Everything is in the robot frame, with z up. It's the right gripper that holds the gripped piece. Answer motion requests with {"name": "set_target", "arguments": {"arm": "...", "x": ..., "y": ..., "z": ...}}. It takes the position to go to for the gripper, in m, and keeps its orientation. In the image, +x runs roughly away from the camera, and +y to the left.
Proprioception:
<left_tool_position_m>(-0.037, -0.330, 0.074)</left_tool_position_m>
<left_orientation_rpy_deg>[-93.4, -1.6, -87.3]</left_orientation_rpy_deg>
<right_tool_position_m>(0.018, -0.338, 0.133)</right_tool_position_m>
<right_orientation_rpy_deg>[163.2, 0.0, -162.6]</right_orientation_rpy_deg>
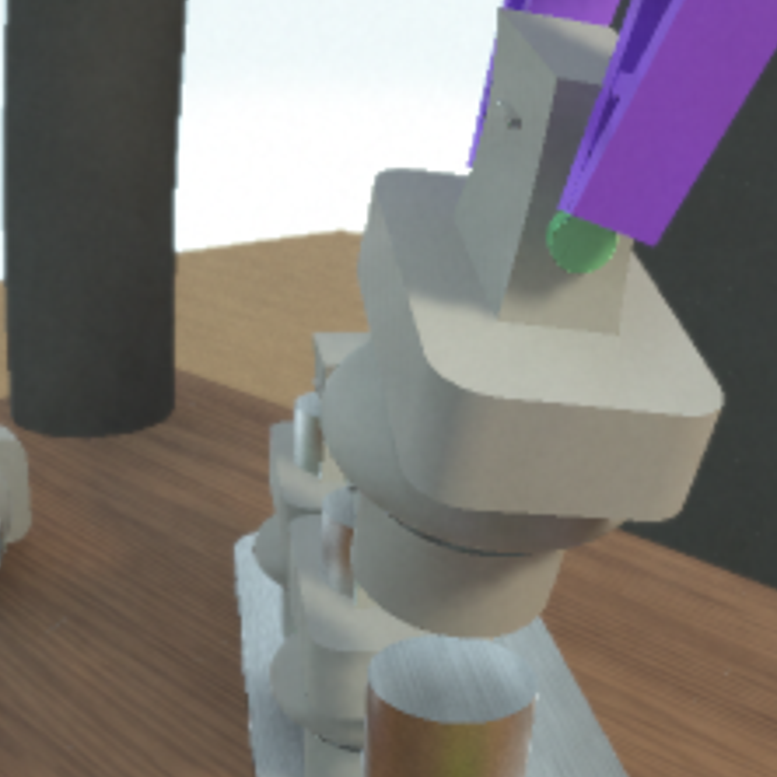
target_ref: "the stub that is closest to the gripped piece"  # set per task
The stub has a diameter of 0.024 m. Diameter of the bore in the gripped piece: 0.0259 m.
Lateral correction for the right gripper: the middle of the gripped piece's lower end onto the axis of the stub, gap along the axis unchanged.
{"name": "set_target", "arguments": {"arm": "right", "x": 0.013, "y": -0.340, "z": 0.133}}
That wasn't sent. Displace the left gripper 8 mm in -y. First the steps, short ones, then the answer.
Now at (-0.037, -0.330, 0.074)
Move by (0.000, -0.008, 0.000)
x: -0.037 + 0.000 = -0.037
y: -0.330 - 0.008 = -0.338
z: 0.074 + 0.000 = 0.074
So: {"name": "set_target", "arguments": {"arm": "left", "x": -0.037, "y": -0.338, "z": 0.074}}
